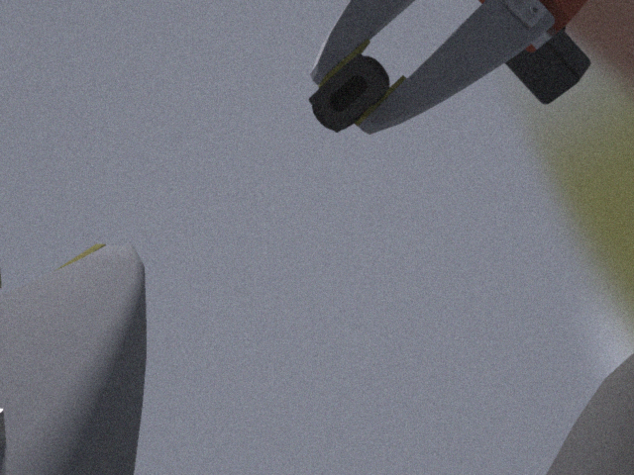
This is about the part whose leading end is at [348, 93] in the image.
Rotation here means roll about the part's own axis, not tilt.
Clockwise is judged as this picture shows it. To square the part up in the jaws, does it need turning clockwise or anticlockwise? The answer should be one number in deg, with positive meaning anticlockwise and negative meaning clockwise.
4
